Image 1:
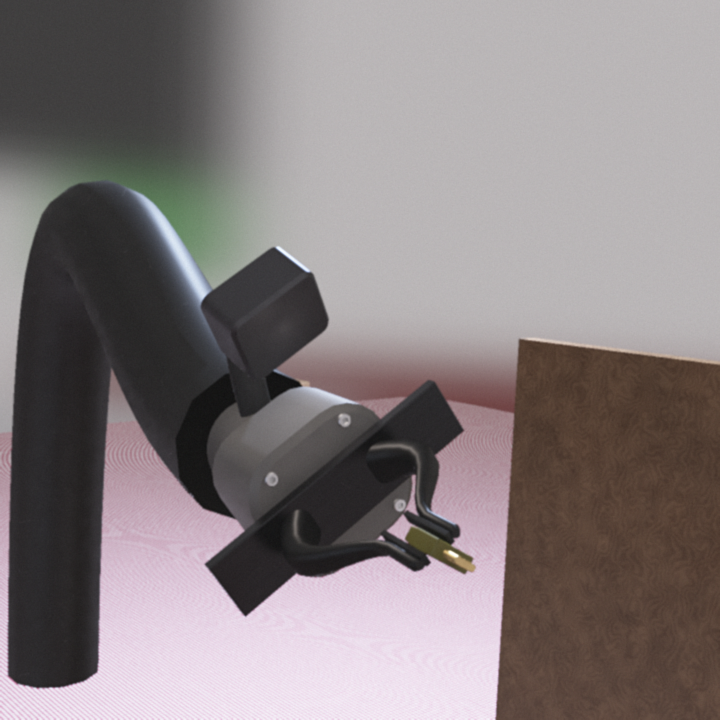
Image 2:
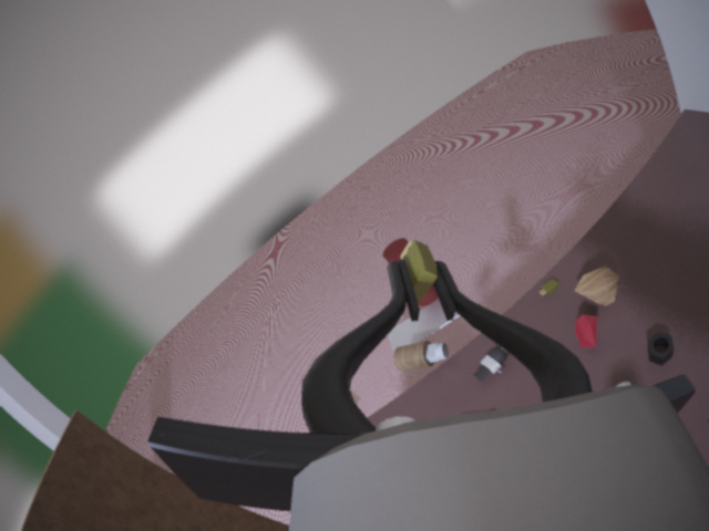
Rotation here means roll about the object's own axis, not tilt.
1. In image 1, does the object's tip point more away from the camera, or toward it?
toward

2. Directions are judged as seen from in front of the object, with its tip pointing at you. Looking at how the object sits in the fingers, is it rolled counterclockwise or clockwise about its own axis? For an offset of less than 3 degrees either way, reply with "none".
counterclockwise

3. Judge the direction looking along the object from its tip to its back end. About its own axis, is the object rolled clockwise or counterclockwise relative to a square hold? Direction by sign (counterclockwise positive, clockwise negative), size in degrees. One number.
25
